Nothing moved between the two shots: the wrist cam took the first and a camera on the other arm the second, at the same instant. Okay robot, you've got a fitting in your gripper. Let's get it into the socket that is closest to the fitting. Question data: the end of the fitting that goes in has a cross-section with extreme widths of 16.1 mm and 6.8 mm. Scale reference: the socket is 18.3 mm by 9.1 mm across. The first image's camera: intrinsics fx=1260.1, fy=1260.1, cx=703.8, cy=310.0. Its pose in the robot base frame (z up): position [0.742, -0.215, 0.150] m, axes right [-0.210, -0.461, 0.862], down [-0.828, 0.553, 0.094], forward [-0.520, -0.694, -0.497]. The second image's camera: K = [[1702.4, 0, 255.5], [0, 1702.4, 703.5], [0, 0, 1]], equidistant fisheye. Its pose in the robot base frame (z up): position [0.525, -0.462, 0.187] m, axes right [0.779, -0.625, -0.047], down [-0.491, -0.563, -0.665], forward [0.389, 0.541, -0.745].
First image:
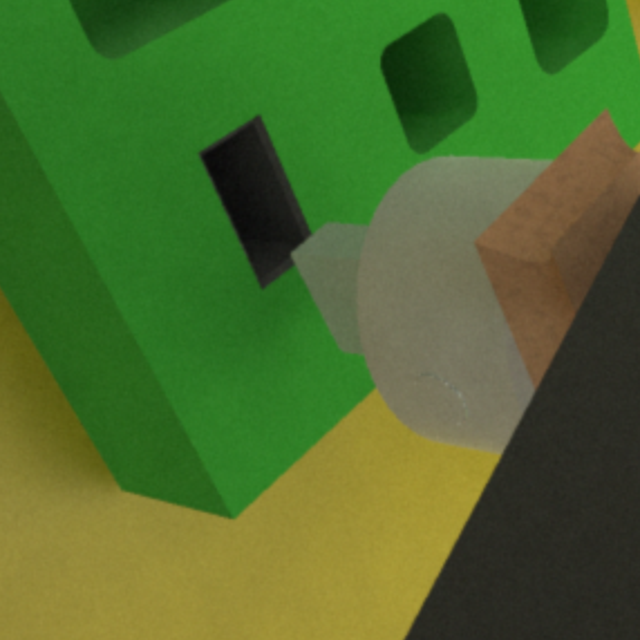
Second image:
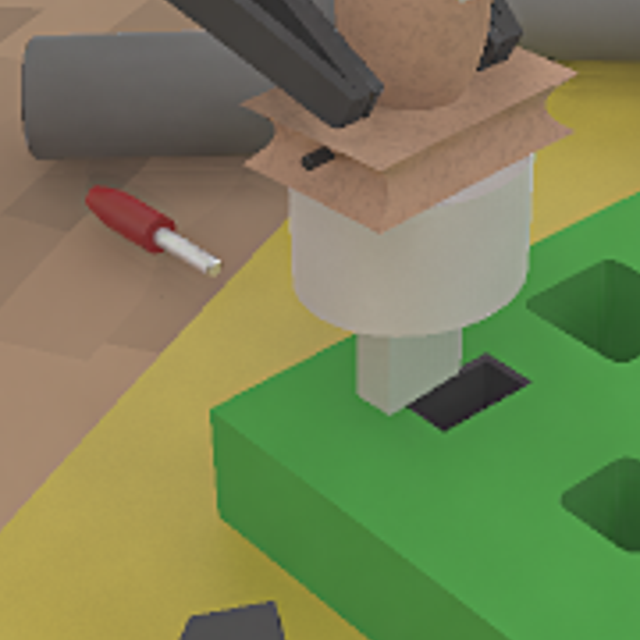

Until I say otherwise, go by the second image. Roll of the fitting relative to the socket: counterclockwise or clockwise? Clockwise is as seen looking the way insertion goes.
Counterclockwise
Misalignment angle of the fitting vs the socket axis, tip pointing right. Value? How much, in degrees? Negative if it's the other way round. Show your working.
Tip at (409, 384)
50 mm back along its center line: (412, 99)
If it were straight, that would be at (412, 99)
The difference has a component of 0.0 px right
At about 7.31 px/mm, that's 0.0 / 7.31 = 0.0 mm
Its tail end leans asin(0.0 / 50) = 0° that way
Answer: 0
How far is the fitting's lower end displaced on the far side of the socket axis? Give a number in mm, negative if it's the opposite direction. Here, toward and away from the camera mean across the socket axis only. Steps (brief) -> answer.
The second image: tip at (409, 384), socket at (465, 391)
The first image: tip at (331, 287), socket at (261, 202)
Let g be the gap along the axis, d the offset away from the second image's camera, and s the offset to the right in the second image
s ≈ -8.9 mm
In the second image it looks 0.6 mm out along the axis: 0.79 g + 0.61 d + 0.01 s = 0.6
In the first image it looks 9.2 mm out along the axis: 0.65 g - 0.75 d + 0.15 s = 9.2
Solving: g = 7.0 mm, d = -8.0 mm
Answer: -8.0
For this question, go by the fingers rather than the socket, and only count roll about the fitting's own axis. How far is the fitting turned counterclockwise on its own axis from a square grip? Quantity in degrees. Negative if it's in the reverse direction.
4
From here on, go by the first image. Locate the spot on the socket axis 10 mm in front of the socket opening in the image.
(316, 206)
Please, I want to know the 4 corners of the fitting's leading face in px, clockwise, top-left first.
(290, 254), (323, 225), (369, 318), (339, 348)
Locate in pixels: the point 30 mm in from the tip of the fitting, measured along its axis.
(511, 308)
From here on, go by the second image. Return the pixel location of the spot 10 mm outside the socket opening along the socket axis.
(468, 341)
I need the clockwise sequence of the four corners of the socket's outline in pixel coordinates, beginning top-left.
(404, 401), (486, 356), (525, 382), (444, 428)
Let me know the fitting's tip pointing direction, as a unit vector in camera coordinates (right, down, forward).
[0.05, 0.67, 0.75]
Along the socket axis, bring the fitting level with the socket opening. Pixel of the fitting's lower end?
(408, 420)
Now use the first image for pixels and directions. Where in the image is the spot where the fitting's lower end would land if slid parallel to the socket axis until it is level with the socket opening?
(293, 282)
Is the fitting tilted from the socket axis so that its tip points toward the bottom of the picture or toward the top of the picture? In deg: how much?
0°
